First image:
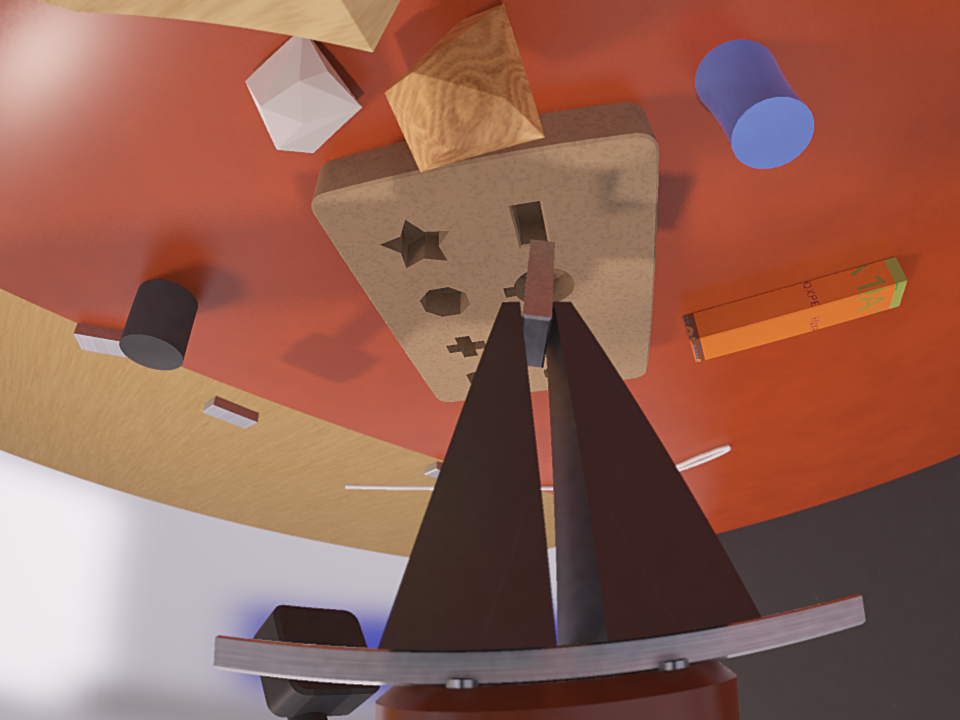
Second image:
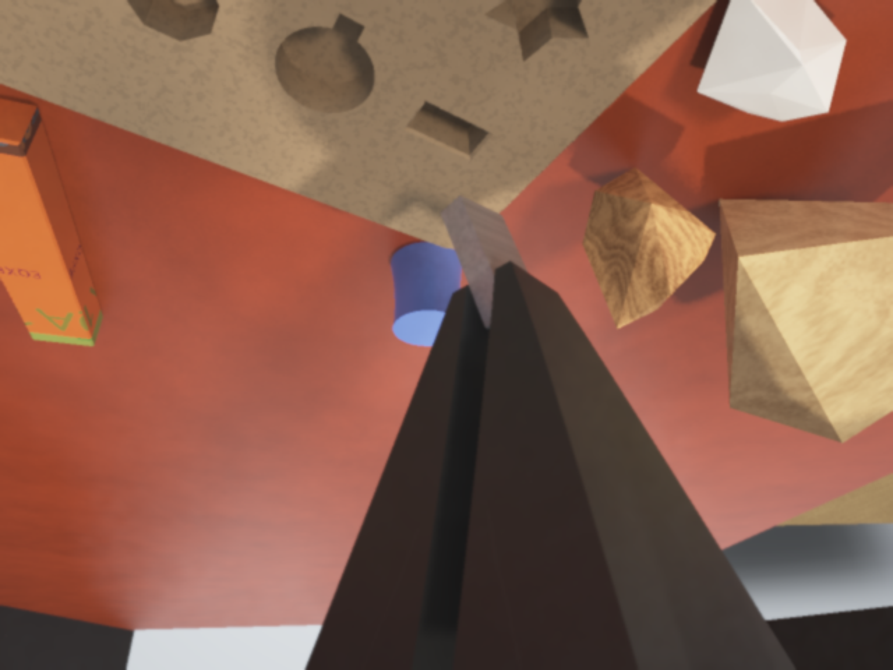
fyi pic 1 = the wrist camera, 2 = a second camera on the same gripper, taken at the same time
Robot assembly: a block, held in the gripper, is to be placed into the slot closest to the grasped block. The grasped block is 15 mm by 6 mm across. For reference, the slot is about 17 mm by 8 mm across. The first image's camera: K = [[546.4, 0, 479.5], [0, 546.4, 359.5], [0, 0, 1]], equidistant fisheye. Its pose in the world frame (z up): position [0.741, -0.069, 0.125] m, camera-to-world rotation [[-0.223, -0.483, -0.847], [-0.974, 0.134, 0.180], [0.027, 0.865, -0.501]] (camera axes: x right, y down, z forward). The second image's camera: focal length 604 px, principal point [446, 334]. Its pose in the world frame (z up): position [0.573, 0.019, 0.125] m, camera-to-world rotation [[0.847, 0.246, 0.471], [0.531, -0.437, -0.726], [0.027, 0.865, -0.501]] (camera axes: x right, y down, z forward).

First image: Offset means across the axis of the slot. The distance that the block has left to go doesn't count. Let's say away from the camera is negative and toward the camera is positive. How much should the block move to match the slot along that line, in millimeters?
-6 mm
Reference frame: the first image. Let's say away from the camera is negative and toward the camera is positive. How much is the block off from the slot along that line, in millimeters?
+6 mm
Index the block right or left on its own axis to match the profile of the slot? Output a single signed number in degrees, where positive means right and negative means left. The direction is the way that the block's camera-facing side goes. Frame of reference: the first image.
-14
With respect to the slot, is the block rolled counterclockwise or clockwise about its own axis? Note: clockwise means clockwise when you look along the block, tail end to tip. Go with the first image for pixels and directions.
clockwise
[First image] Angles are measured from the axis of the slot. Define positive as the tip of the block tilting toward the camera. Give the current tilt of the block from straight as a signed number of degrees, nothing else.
-16
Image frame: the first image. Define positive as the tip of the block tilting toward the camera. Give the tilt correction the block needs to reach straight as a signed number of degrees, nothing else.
16
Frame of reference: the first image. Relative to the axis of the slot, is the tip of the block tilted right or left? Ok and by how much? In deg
right, 6 degrees
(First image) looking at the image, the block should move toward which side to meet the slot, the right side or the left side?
the left side
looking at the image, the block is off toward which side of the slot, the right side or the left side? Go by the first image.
the right side
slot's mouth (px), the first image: [530, 225]
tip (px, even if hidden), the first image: [539, 264]
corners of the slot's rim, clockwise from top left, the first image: [511, 207], [540, 202], [548, 242], [521, 246]
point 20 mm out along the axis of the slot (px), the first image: [536, 279]
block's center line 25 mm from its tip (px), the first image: [534, 329]
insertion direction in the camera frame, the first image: [-0.03, -0.87, 0.50]
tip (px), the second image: [471, 212]
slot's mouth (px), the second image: [448, 131]
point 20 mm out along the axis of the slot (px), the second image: [451, 197]
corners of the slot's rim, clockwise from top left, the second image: [425, 103], [489, 134], [469, 157], [407, 128]
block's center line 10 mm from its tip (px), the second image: [486, 248]
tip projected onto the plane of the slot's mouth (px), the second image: [467, 147]
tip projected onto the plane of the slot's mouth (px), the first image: [533, 209]
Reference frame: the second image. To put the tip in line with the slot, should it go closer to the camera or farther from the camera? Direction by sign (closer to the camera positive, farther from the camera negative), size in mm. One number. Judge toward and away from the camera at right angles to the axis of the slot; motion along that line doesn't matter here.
5
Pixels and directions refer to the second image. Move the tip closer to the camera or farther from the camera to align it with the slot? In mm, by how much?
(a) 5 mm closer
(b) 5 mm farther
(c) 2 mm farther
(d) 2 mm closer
a
